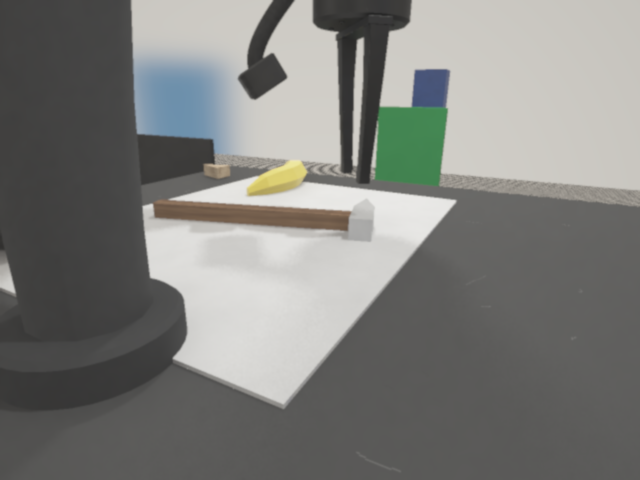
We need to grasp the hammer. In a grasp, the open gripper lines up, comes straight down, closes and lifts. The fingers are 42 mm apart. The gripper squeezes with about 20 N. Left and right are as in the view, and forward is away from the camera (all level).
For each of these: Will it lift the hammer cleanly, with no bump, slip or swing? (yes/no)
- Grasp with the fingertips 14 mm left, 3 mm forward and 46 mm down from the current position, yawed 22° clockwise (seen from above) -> yes
